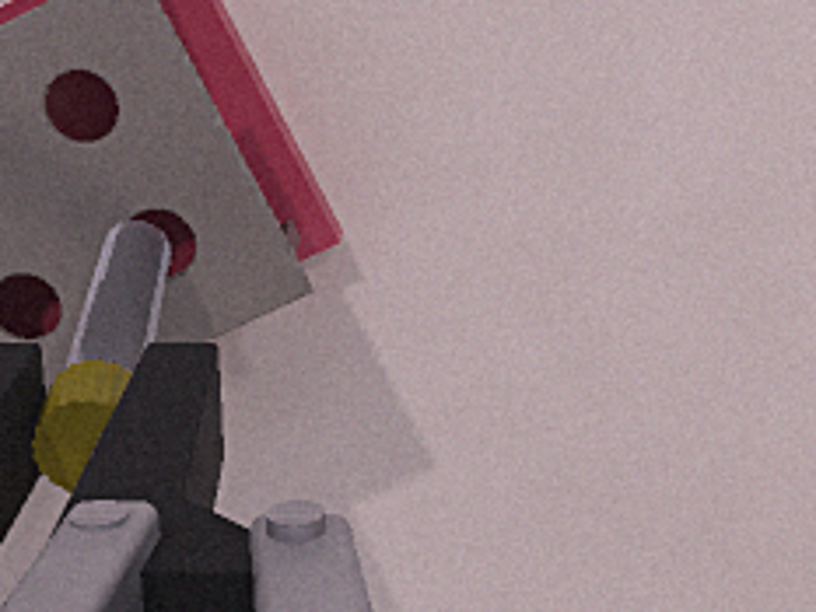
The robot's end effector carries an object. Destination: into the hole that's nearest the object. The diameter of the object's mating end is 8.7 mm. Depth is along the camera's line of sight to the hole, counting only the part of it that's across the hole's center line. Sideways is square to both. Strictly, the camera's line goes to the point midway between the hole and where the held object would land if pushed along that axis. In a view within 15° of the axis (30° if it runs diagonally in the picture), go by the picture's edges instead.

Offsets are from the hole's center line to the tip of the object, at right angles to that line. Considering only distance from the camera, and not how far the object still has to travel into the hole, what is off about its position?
It is too far from the camera
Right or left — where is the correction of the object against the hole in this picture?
Right
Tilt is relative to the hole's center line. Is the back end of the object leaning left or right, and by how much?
Right, 6°
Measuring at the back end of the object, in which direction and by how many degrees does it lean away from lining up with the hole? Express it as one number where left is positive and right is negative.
-6°
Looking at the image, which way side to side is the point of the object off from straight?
Left
